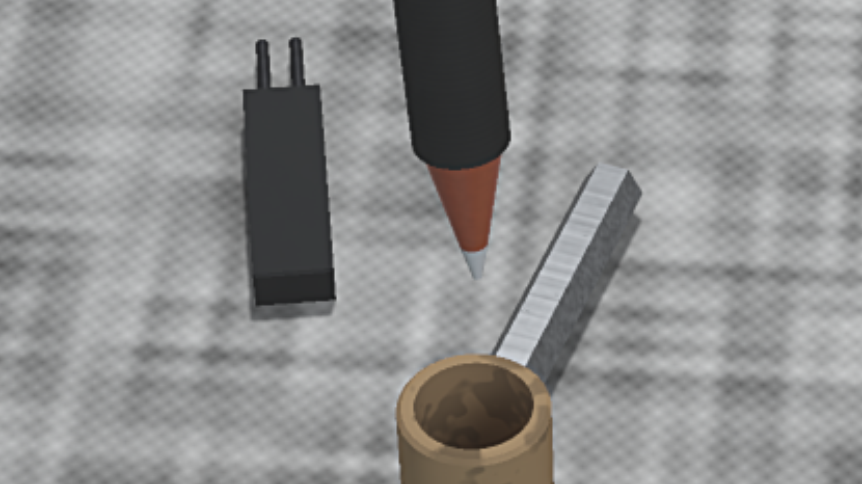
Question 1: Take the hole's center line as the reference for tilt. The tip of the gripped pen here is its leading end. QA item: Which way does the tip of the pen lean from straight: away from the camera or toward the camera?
The tip leans 6.3° toward the camera.
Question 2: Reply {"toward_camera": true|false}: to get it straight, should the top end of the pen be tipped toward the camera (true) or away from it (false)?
{"toward_camera": true}
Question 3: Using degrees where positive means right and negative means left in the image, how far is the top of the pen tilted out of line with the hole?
-3.1°
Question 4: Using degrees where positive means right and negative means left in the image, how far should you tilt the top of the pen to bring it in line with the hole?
3.1°
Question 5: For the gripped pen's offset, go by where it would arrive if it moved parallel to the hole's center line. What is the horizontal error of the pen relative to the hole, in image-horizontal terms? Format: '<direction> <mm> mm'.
right 0.8 mm
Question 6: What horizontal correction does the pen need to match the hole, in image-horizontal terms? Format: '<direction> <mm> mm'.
left 0.8 mm
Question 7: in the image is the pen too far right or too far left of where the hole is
too far right
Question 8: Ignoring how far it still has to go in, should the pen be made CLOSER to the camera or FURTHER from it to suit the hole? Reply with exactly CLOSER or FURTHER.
CLOSER
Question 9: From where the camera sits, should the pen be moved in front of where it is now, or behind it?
in front
